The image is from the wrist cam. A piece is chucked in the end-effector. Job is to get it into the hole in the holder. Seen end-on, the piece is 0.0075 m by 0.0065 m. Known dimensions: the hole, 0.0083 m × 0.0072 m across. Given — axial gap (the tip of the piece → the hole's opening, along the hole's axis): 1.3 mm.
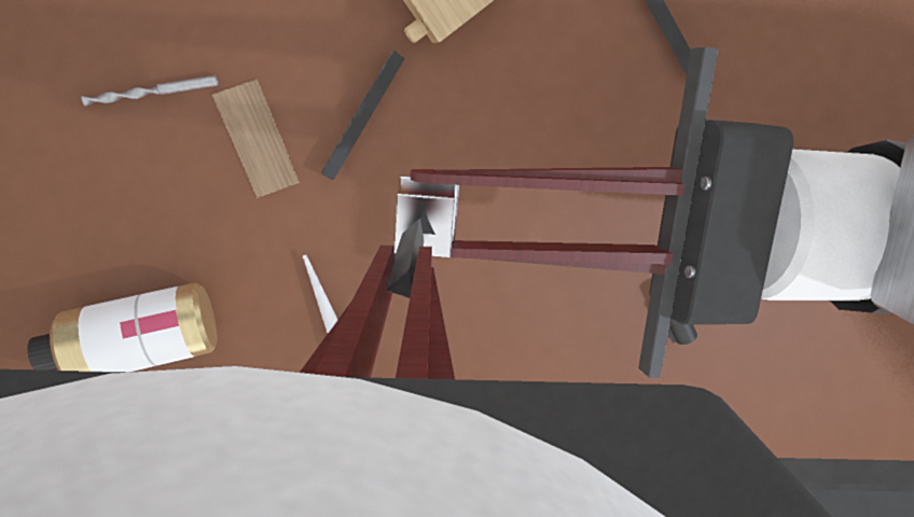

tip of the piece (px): (415, 230)
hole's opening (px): (423, 226)
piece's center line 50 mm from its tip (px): (406, 269)
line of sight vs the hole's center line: 13°
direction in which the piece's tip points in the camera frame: [-0.02, -0.23, 0.97]
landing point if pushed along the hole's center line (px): (415, 229)

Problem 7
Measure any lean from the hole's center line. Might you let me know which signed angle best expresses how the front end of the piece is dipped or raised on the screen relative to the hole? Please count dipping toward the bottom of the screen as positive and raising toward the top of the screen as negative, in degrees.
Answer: +2°

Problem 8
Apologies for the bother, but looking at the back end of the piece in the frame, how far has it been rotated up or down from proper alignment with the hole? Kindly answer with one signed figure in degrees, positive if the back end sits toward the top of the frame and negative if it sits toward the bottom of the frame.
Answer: +2°

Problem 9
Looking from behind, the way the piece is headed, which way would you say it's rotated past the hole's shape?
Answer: Clockwise.

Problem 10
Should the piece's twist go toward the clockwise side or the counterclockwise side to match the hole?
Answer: counterclockwise

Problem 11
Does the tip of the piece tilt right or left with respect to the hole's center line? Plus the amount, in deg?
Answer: left, 1°

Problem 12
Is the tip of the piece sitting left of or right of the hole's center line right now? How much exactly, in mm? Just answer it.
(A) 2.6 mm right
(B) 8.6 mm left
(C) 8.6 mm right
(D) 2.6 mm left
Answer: D

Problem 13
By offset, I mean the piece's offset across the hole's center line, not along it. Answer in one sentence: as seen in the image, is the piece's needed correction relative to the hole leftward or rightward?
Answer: Its needed correction is rightward.

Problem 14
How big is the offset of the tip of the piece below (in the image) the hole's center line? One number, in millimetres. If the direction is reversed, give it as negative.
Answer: 1.1

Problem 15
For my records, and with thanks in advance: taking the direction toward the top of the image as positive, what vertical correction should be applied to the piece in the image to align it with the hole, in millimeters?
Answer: +1.1 mm
